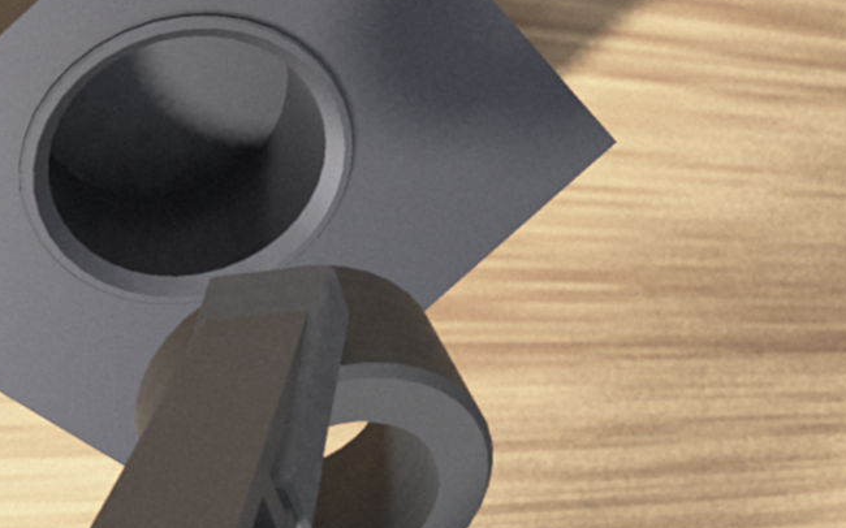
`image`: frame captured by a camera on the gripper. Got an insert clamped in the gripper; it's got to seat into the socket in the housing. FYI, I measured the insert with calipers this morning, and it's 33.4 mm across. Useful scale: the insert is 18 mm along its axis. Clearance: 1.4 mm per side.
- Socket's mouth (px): (195, 169)
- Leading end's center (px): (293, 394)
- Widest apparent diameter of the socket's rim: 284 px
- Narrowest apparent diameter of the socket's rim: 235 px
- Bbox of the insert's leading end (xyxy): [136, 265, 439, 512]
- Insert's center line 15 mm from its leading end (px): (331, 488)
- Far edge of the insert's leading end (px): (333, 495)
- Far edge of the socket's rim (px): (236, 272)
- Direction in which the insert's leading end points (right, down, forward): [-0.37, -0.50, 0.78]
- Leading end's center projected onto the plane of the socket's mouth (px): (210, 190)
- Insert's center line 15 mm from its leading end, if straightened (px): (331, 488)
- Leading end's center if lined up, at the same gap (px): (275, 372)

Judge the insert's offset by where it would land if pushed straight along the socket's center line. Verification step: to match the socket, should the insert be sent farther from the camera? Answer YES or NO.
NO

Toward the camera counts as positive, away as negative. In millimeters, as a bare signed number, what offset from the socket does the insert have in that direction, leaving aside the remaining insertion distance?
-4

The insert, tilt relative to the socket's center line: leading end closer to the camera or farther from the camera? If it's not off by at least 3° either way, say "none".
none

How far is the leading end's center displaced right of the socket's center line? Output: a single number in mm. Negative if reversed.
1

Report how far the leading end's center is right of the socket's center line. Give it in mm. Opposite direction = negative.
1

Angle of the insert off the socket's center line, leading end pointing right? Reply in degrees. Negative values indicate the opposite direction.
0
